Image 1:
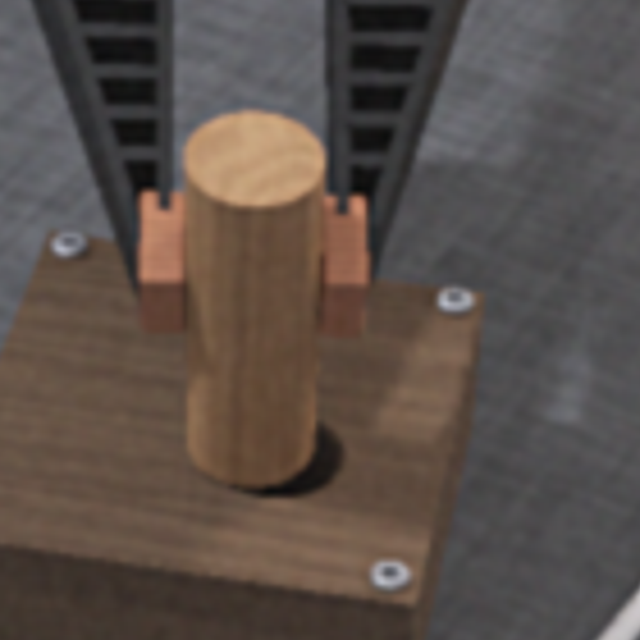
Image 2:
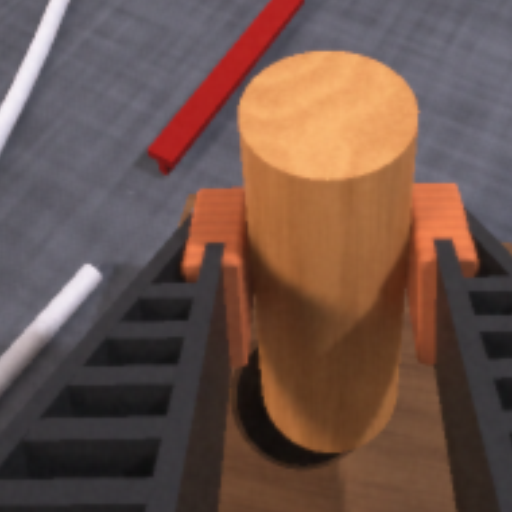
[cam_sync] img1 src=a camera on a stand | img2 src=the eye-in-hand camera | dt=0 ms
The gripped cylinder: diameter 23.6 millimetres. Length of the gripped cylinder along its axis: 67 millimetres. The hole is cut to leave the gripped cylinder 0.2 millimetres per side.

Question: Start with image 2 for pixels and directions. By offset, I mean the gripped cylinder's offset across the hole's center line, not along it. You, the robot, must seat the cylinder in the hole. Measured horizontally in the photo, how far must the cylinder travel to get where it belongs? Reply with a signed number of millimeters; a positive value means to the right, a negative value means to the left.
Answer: -4.7 mm
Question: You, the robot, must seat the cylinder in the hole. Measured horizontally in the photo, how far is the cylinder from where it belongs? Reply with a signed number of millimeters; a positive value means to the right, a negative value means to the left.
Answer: +4.7 mm
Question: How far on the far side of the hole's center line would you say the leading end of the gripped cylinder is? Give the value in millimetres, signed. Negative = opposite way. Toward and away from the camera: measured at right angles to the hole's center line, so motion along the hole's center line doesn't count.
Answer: -0.4
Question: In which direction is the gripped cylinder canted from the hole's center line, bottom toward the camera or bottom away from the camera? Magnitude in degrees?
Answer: Toward, 6°
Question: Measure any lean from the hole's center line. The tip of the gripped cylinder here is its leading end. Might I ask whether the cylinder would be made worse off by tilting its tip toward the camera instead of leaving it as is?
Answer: Yes
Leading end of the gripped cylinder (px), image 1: [250, 440]
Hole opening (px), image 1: [275, 453]
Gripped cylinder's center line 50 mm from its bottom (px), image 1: [253, 235]
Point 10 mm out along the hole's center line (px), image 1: [277, 411]
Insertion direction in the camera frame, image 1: [-0.06, 0.66, 0.75]
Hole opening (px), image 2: [303, 390]
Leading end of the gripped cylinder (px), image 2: [329, 383]
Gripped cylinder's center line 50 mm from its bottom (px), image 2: [328, 194]
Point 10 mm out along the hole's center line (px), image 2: [301, 365]
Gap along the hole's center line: 2.9 mm
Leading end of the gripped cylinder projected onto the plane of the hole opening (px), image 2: [330, 390]
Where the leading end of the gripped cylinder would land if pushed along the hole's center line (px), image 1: [250, 452]
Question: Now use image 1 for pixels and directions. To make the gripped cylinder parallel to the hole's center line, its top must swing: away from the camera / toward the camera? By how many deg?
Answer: Away, 6°
